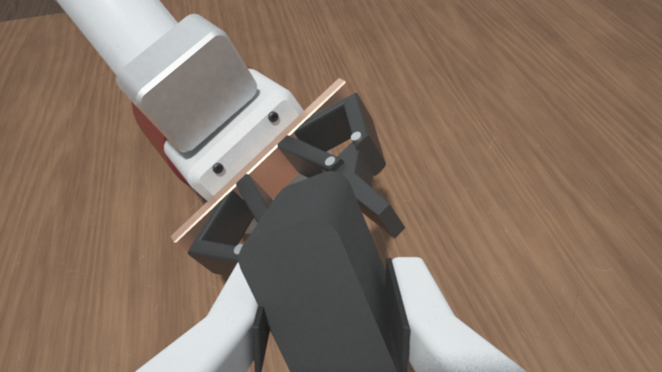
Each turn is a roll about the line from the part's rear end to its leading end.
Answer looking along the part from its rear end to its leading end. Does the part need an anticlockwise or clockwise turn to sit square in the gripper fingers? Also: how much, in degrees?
Clockwise, 22 degrees
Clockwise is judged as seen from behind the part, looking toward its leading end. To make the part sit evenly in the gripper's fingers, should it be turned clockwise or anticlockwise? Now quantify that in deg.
Clockwise, 22 degrees
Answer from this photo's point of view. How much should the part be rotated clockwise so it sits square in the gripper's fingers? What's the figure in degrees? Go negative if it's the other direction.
+22
